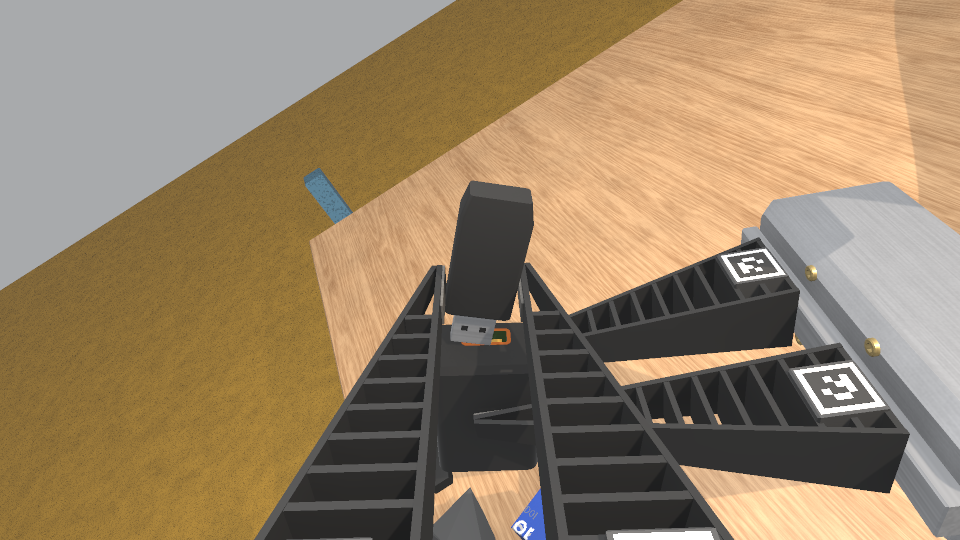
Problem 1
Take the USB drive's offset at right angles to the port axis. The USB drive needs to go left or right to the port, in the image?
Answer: Right
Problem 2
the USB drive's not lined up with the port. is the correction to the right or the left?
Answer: to the right
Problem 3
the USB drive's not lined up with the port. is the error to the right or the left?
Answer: to the left
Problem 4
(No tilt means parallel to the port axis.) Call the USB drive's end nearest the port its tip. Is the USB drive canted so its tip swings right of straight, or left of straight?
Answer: Left
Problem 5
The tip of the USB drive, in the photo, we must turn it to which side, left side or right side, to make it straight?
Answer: right
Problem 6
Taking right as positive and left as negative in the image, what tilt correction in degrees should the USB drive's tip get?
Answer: 11°
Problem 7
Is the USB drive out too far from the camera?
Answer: No
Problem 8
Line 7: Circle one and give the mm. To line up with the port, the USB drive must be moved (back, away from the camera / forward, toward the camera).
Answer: Back, away from the camera, 1.9 mm
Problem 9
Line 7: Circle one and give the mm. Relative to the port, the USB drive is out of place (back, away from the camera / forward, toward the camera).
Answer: Forward, toward the camera, 1.9 mm
